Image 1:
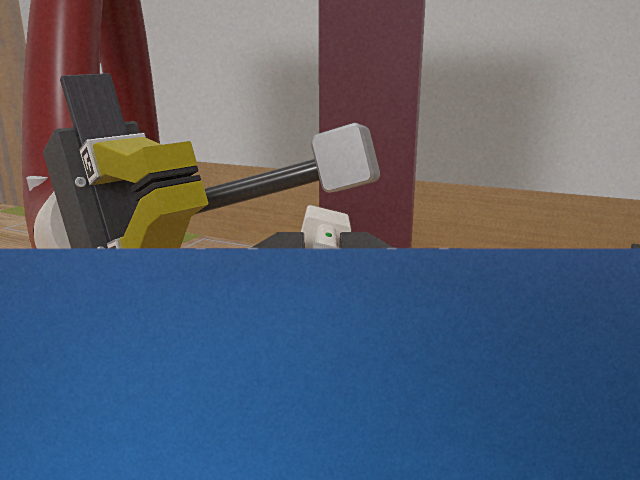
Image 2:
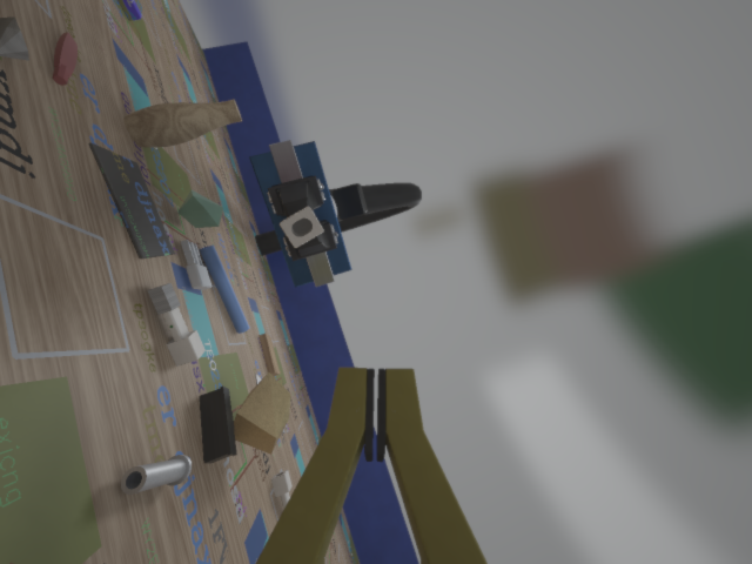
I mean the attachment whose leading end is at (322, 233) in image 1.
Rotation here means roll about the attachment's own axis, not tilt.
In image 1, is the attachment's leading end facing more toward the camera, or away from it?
away
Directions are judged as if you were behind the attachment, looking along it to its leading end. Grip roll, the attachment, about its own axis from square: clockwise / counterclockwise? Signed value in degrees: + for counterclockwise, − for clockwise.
-14
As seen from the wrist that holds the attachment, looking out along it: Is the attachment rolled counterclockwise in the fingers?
no
